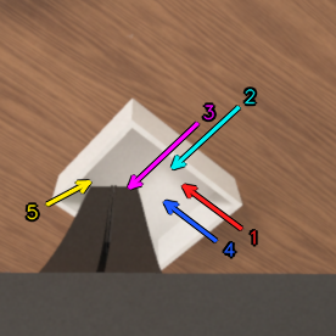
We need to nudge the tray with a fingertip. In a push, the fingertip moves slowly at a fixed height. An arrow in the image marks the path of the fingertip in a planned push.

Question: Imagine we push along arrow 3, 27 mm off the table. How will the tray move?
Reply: It slides, and turns counterclockwise by about 25° (seen from above).
